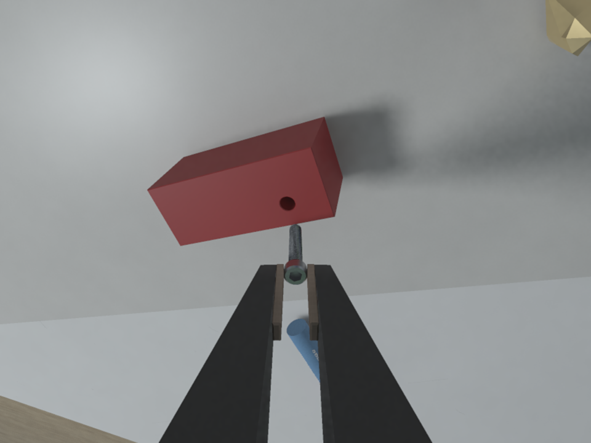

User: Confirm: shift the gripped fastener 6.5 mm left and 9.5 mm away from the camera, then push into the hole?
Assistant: No. That move goes the wrong way. Swing the gripped fastener's back end 9 deg left and 10 deg away from the camera, pivoting on its leading end. Move the gripped fastener 6.5 mm left and 9.5 mm towards the camera. Then slide it straight in.
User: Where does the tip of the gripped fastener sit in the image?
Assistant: [295, 229]
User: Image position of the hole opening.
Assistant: [287, 203]
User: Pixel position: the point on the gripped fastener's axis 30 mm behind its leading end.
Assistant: [295, 271]
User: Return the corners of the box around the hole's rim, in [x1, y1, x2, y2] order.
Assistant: [279, 197, 295, 210]
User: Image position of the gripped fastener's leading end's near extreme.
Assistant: [297, 224]
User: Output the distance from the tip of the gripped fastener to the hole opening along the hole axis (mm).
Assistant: 0.7 mm
